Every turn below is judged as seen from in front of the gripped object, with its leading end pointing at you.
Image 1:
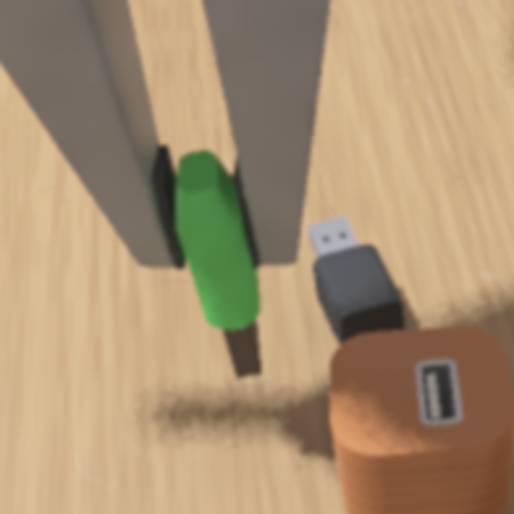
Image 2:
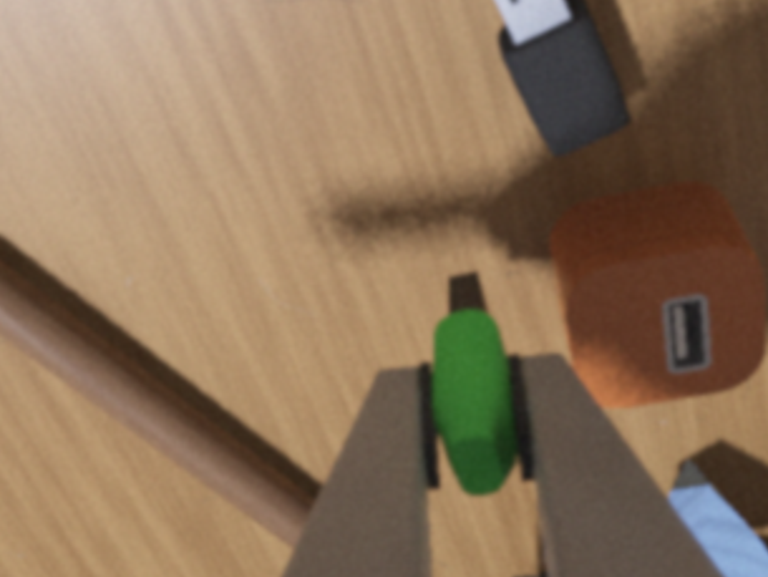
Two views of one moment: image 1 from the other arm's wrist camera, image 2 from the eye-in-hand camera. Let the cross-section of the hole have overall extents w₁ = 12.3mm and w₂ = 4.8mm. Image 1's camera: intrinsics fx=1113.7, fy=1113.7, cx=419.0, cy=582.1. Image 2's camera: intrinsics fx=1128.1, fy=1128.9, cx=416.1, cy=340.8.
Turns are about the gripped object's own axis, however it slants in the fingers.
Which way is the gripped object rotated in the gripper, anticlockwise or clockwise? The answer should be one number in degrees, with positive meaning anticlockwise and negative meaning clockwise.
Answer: -9

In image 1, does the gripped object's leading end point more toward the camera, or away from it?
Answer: away
